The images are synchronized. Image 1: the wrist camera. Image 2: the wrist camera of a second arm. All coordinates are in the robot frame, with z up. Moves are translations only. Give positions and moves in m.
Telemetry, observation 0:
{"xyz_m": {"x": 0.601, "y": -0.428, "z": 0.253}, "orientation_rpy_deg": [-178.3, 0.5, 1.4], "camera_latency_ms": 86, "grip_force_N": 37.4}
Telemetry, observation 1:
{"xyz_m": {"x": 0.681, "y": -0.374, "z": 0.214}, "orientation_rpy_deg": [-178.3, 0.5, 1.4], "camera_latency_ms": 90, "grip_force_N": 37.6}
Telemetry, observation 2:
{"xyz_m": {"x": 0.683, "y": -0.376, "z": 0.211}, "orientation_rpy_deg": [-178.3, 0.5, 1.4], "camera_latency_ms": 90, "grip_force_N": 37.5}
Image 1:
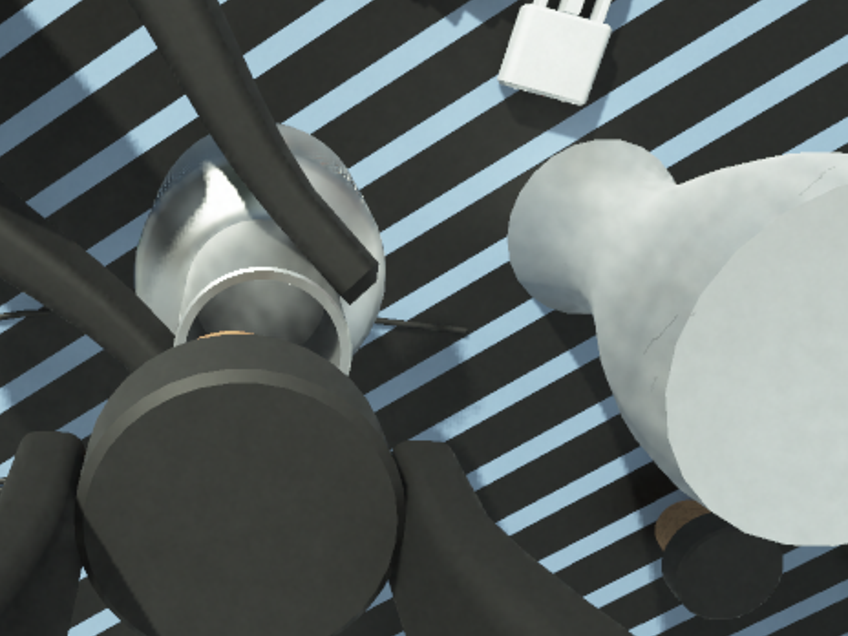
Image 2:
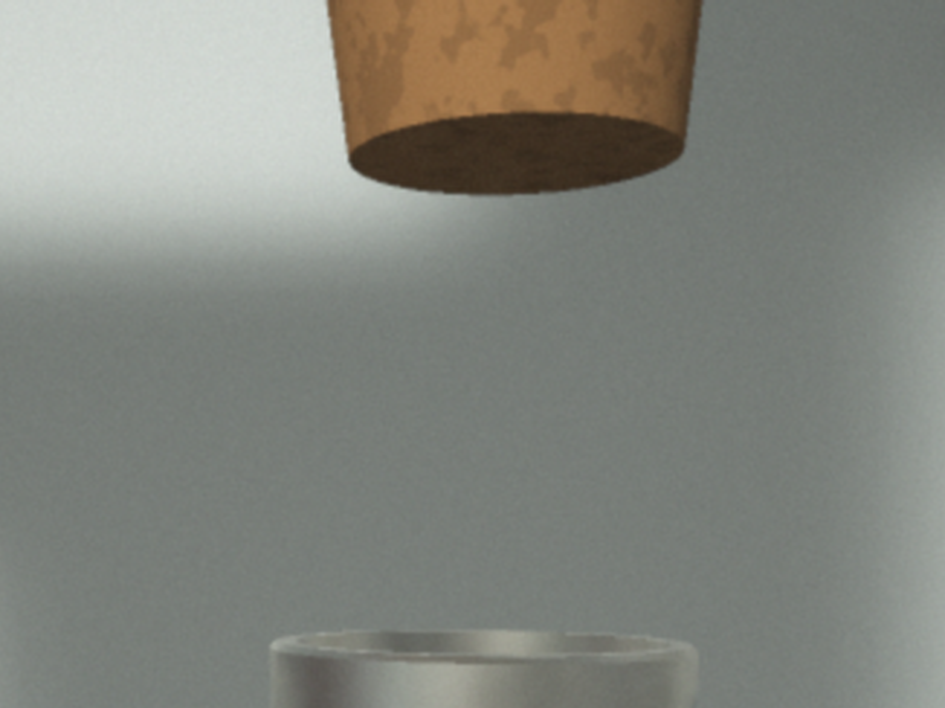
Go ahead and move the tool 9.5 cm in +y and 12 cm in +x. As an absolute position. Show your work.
Now at {"x": 0.683, "y": -0.376, "z": 0.211}
Move by {"x": 0.120, "y": 0.095, "z": 0.000}
x: 0.683 + 0.120 = 0.803
y: -0.376 + 0.095 = -0.281
z: 0.211 + 0.000 = 0.211
So: {"x": 0.803, "y": -0.281, "z": 0.211}
